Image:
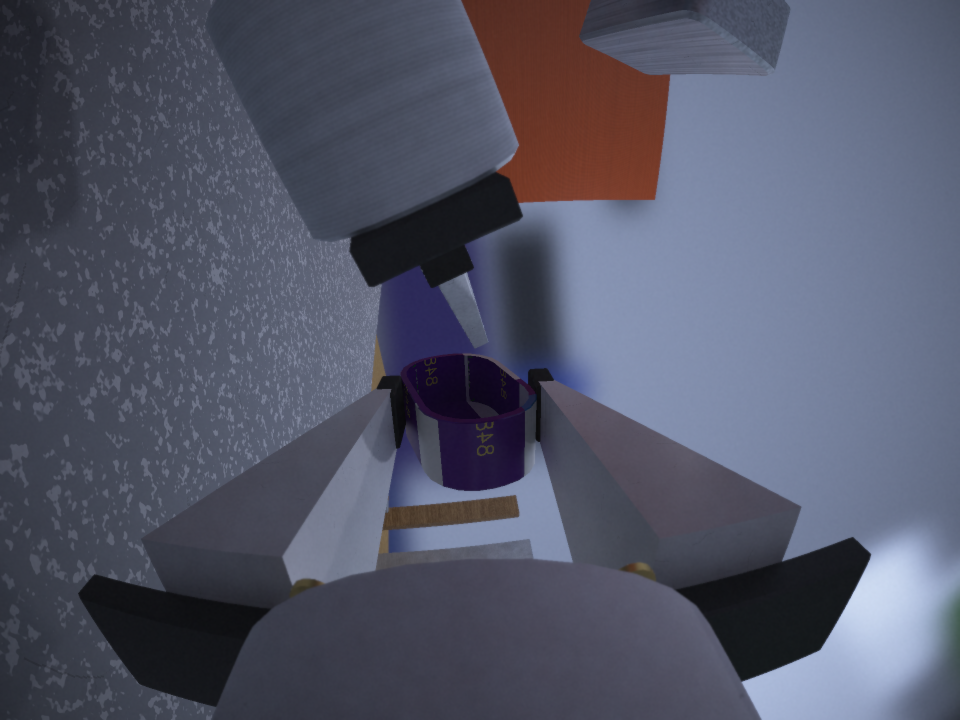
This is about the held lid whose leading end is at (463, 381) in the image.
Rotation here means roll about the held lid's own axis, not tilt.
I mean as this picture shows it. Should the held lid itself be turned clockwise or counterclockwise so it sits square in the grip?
Clockwise
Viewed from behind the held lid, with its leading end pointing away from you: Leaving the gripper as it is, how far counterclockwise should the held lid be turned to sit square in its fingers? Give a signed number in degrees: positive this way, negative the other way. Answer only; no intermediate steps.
18.6
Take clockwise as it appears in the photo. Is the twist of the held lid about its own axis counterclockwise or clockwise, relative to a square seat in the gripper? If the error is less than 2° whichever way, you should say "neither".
Counterclockwise
